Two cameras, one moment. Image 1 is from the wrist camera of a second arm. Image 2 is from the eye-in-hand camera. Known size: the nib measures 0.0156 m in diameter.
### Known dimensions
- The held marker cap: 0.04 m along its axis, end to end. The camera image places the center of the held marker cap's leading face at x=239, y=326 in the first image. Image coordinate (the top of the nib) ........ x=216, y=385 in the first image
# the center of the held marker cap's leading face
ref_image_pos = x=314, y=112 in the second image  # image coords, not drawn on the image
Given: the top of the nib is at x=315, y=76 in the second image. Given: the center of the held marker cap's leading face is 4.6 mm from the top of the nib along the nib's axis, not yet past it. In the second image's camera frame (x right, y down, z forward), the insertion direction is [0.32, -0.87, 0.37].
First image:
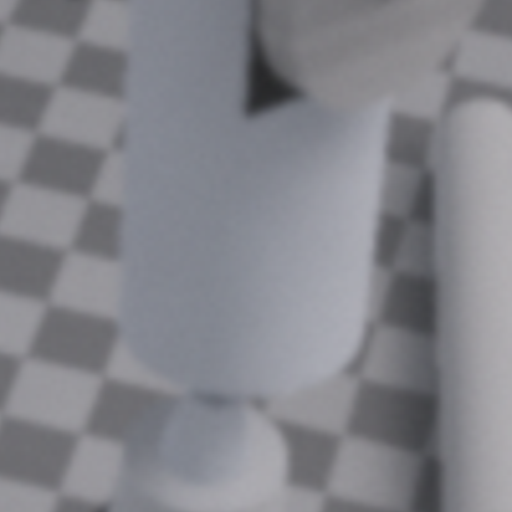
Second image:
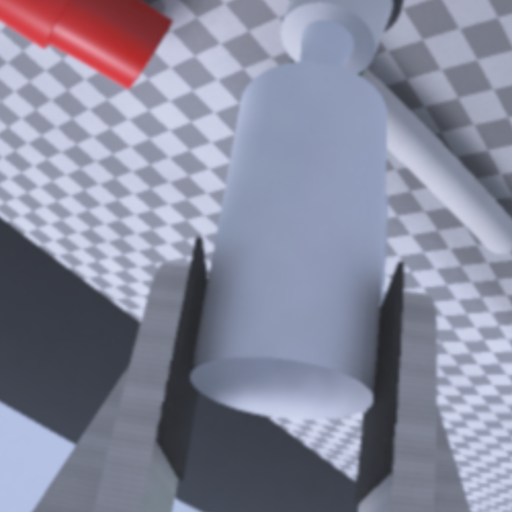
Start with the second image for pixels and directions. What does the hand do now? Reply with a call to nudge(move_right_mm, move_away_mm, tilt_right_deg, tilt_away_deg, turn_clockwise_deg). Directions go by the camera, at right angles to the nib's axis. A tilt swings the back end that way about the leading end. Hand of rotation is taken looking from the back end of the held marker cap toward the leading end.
nudge(-1.4, -2.3, -9, -1, 0)
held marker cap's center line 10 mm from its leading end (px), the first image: x=247, y=220
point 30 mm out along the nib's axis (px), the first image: x=265, y=92
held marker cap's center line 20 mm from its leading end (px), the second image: x=300, y=236
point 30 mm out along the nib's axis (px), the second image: x=254, y=249
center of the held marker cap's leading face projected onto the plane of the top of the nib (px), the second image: x=321, y=90
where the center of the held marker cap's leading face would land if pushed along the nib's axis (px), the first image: x=232, y=366
